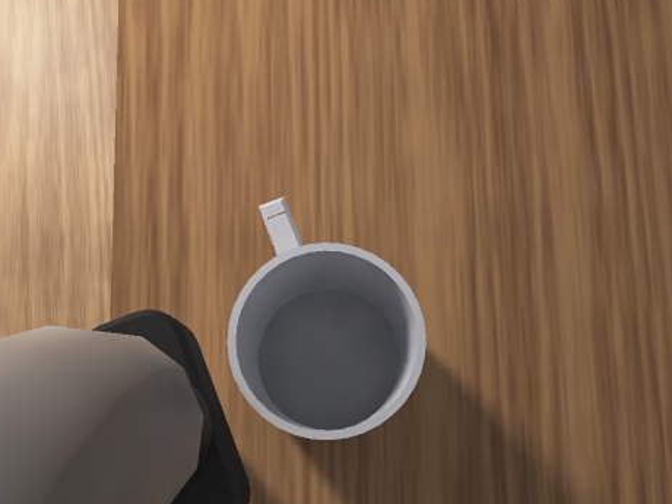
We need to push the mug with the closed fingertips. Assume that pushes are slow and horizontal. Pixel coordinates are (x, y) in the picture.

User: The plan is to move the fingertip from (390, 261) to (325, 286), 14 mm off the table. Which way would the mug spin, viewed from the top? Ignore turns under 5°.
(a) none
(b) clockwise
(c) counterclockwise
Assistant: c
